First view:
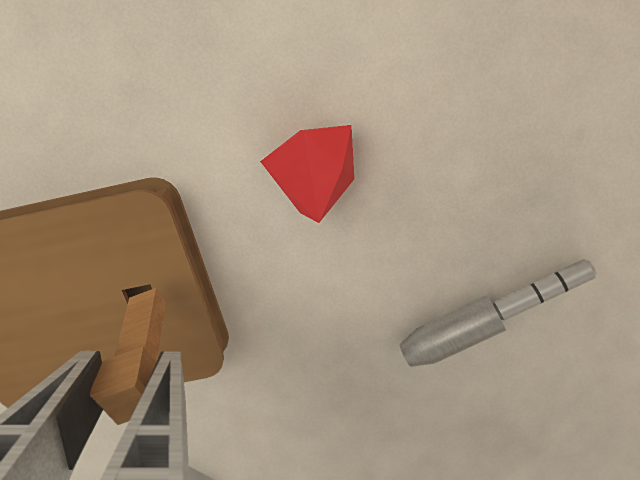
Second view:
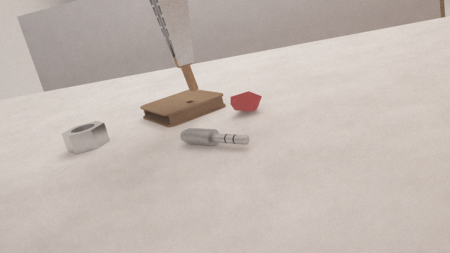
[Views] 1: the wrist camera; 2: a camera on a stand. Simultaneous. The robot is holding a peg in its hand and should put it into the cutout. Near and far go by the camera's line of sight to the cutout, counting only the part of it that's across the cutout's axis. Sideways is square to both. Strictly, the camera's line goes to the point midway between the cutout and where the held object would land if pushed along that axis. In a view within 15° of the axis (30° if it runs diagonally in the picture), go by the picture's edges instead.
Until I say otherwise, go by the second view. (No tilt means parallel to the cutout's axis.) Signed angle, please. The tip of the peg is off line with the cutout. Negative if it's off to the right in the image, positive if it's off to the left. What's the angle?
-6°

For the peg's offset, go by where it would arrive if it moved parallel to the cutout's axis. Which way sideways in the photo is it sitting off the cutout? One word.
right

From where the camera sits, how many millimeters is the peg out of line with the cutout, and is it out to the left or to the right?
6.5 mm, to the right

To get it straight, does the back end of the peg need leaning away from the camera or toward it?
Away from the camera

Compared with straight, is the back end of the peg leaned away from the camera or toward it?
Toward the camera

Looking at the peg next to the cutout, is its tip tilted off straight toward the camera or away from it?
Its tip is tilted off away from the camera.

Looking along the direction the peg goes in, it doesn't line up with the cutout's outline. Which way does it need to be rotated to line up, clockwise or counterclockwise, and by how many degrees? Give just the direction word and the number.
clockwise 7

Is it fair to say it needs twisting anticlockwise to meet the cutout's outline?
No

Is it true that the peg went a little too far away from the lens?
No

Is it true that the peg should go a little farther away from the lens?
Yes

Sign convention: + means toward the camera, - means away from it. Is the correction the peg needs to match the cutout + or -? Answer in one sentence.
The correction is -.

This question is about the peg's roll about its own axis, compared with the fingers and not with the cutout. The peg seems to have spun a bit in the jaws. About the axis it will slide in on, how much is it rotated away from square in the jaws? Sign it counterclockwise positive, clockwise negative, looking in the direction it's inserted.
21°
